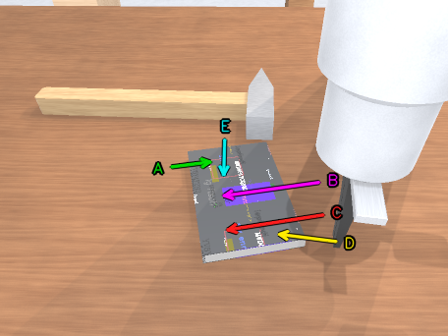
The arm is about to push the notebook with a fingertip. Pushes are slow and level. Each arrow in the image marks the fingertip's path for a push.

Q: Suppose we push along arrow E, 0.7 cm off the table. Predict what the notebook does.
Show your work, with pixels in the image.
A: The push goes from (224, 139) to (223, 174).
In the image, it goes mostly down.
The center of mass is at (239, 193).
The push's line passes left of the center of mass.
Pushing down, left of the center of mass, turns it counterclockwise.
Answer: It slides, and turns counterclockwise by about 10° (seen from above).
